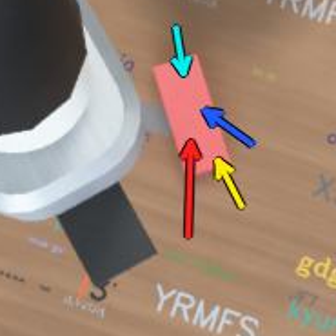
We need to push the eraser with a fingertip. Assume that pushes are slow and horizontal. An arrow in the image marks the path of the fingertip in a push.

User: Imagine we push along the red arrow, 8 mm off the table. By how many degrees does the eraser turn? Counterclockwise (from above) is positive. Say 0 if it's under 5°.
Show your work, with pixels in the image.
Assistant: The push goes from [188, 236] to [191, 142].
In the image, it goes mostly up.
The center of mass is at [191, 116].
The push's line passes through the center of mass.
Pushing up, through the center of mass, slides it with almost no turn.
Answer: 0
